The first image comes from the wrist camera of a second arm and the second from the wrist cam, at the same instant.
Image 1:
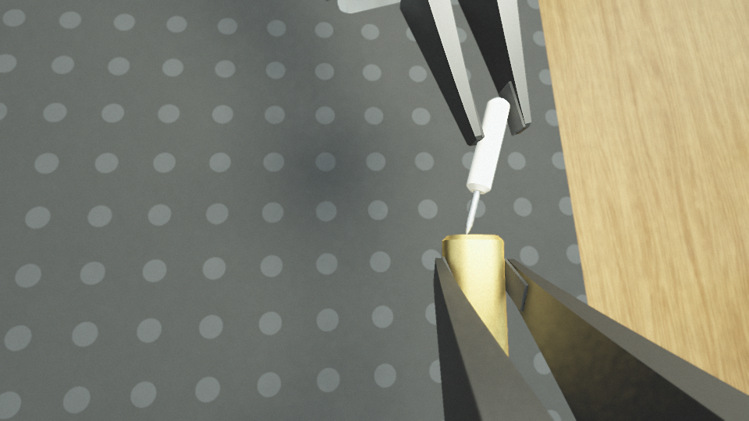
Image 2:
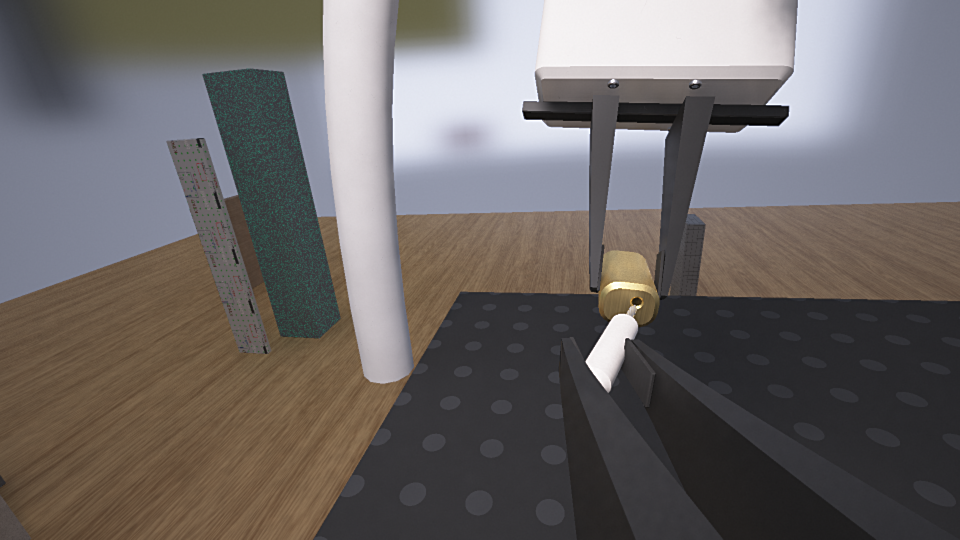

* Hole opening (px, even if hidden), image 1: (466, 235)
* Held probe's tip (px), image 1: (466, 234)
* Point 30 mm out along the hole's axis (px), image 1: (464, 168)
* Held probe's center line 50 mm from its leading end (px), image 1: (492, 130)
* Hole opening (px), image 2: (636, 302)
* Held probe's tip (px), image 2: (635, 305)
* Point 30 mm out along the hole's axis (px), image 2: (644, 335)
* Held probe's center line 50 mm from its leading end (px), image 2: (604, 361)
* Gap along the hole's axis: 1 mm
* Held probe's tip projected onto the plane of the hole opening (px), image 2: (635, 304)
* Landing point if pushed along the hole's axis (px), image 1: (466, 235)
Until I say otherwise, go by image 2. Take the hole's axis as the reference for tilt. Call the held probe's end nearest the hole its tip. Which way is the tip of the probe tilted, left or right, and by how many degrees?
Right, 15 degrees
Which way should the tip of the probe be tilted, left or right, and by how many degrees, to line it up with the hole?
Left, 15 degrees
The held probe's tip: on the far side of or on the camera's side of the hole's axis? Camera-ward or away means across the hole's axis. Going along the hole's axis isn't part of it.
Far side
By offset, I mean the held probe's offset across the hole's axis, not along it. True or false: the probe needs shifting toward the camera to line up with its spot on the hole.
True
